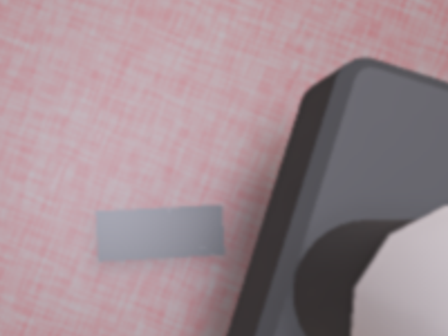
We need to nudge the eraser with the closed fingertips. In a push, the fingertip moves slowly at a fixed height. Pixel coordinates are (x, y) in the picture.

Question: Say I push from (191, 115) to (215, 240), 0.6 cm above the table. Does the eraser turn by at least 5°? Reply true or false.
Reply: true
